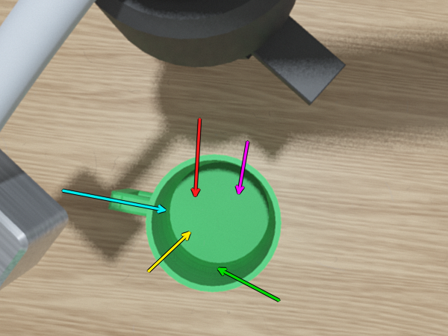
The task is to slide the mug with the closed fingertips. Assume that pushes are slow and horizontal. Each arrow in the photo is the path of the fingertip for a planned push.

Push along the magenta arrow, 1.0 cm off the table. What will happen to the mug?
It slides, and turns clockwise by about 25° (seen from above).

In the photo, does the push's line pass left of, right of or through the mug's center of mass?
Right of it

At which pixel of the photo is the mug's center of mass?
(209, 213)

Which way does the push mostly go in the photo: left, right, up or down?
down

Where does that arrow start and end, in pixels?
From (247, 142) to (238, 192)
